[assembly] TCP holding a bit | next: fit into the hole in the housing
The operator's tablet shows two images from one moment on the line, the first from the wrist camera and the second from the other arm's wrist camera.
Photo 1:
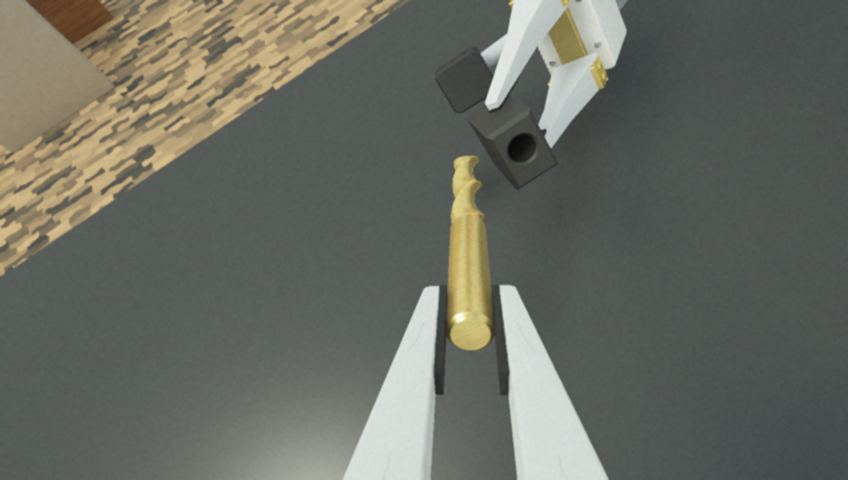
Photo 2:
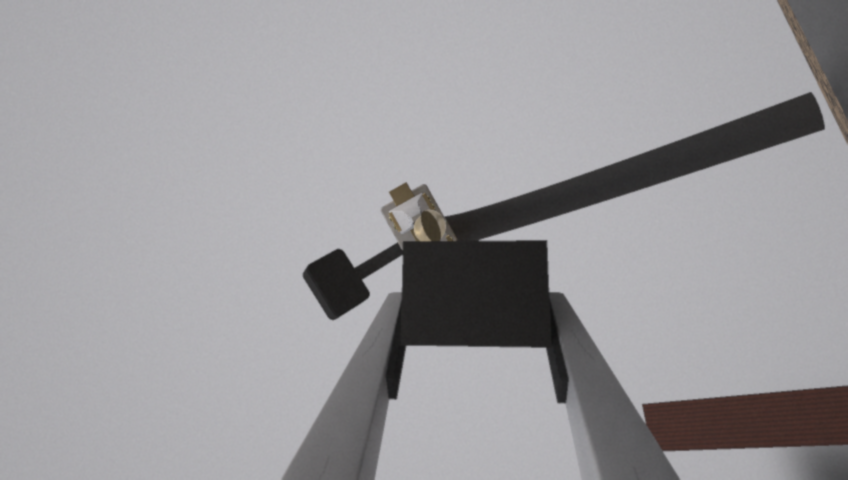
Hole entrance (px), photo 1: (522, 149)
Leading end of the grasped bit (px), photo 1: (466, 161)
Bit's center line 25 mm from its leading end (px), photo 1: (466, 180)
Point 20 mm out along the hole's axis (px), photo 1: (537, 162)
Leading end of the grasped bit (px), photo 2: (430, 226)
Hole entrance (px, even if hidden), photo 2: (469, 303)
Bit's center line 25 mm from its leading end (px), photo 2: (429, 228)
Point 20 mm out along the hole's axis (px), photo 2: (470, 307)
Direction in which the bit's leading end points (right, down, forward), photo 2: [0.01, 0.01, -1.00]
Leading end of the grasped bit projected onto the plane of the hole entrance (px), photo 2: (429, 224)
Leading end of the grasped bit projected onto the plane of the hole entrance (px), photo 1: (464, 158)

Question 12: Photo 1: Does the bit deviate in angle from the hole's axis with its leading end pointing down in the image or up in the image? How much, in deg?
1° up

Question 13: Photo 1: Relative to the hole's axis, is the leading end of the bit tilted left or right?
Right

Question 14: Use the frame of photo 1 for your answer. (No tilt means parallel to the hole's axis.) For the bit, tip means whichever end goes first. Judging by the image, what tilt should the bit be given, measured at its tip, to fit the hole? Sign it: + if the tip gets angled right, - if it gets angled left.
-13°

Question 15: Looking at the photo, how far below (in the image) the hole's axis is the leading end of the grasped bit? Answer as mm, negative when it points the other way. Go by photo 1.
3

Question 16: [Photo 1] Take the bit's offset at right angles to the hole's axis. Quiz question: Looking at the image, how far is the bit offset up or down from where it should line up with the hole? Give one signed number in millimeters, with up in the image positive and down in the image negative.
-3 mm

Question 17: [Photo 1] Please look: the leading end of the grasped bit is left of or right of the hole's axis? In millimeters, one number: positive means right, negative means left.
-30

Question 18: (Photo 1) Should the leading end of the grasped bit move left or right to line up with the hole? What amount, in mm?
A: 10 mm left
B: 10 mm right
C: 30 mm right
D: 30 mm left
C
